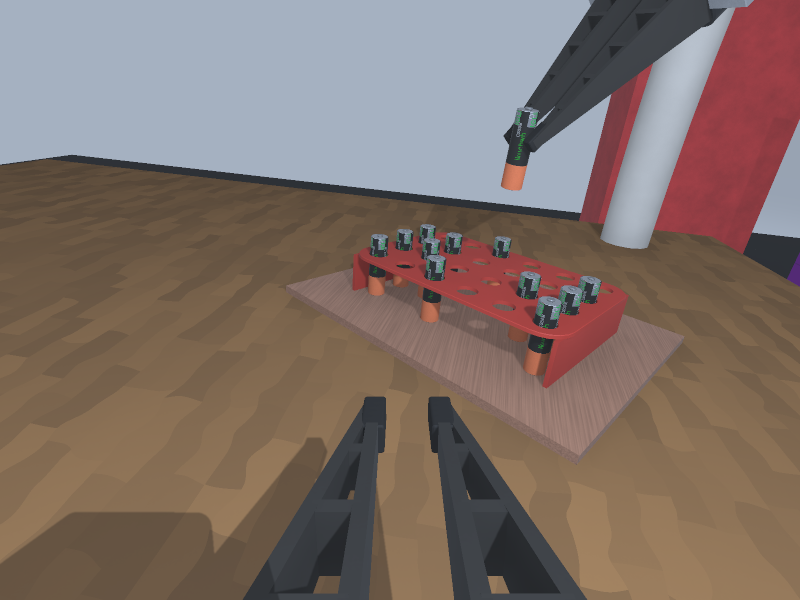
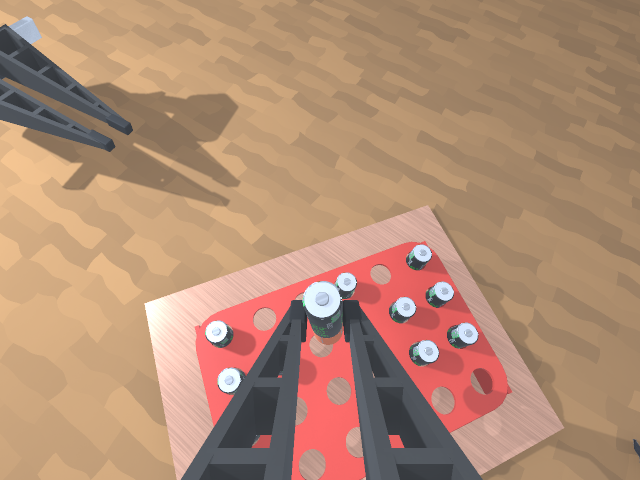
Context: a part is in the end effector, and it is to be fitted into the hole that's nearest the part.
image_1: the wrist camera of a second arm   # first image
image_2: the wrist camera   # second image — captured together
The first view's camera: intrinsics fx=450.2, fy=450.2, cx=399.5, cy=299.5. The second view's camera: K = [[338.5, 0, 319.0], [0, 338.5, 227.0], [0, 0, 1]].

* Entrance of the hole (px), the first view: (491, 281)
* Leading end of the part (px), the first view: (511, 187)
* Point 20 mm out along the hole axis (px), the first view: (495, 255)
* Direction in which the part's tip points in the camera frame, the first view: [-0.09, 0.84, 0.53]
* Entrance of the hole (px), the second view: (321, 344)
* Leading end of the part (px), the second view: (328, 329)
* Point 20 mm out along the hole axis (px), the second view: (323, 340)
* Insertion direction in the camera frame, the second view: [-0.05, 0.44, 0.90]
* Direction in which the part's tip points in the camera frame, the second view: [0.07, 0.48, 0.87]
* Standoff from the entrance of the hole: 69.7 mm
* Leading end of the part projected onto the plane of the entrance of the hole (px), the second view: (320, 347)
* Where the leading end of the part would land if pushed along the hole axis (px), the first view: (493, 281)
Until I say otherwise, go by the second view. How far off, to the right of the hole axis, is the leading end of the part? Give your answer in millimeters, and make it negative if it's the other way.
-0.8
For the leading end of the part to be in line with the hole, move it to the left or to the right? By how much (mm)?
Right, 0.8 mm
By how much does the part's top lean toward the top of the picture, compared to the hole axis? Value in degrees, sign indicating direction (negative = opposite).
3
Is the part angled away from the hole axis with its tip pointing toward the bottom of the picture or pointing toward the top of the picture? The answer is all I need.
Down
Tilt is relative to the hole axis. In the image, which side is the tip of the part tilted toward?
Right
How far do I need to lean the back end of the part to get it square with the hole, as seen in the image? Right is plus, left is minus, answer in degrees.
7°
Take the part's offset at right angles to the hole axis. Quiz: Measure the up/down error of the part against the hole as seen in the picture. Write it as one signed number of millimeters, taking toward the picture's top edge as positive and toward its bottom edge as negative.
-1.9 mm
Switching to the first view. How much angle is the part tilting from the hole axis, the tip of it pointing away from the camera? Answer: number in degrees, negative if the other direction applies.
7
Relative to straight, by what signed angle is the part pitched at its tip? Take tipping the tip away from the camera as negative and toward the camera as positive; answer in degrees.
-7°
